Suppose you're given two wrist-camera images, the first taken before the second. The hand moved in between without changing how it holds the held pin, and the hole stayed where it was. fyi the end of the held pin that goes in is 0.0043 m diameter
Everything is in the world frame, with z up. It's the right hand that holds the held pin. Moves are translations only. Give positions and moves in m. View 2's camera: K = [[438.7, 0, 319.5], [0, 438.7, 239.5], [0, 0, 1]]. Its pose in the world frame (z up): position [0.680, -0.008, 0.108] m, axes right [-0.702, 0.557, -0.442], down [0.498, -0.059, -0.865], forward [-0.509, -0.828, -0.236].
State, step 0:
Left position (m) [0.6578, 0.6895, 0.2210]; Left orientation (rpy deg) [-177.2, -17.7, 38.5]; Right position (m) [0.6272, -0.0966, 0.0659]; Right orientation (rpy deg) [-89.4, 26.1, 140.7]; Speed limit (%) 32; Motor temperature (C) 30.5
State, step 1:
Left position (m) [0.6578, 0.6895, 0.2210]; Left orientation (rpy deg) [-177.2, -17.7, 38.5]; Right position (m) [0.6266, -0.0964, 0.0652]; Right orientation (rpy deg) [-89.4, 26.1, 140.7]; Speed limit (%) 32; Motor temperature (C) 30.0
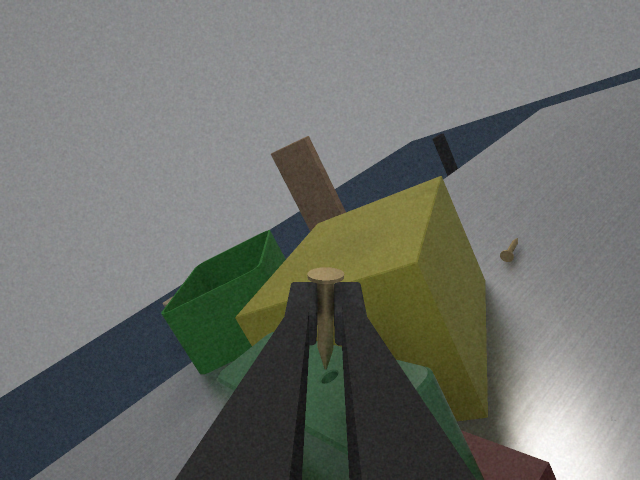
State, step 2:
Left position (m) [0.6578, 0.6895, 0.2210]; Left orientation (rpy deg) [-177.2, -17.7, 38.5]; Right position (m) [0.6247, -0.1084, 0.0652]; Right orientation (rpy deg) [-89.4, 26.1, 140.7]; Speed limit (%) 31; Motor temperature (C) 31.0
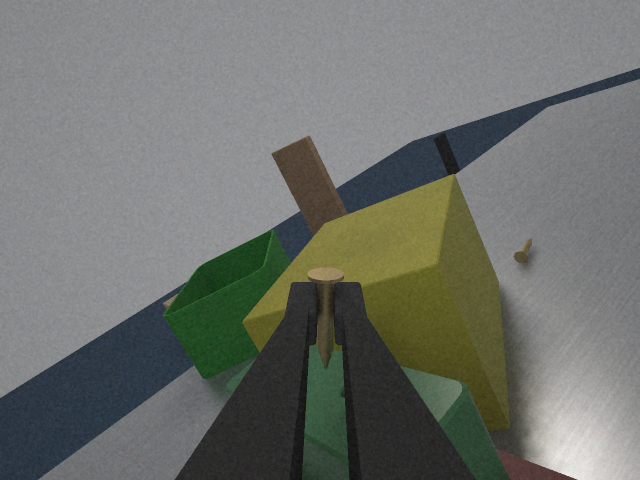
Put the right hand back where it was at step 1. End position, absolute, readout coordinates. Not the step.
[0.6266, -0.0964, 0.0652]
